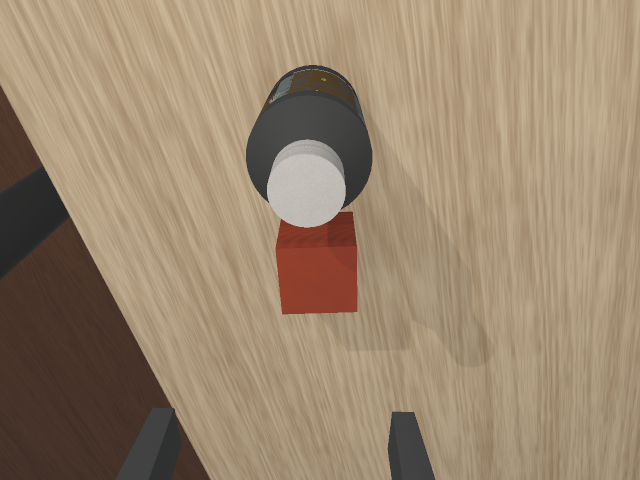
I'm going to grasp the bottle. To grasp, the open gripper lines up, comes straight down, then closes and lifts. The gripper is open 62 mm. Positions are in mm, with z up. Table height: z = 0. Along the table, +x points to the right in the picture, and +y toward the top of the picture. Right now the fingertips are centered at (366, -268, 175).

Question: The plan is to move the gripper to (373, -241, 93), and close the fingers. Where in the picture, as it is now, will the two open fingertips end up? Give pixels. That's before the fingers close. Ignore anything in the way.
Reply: (239, 221) and (387, 223)

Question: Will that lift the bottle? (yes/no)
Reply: no
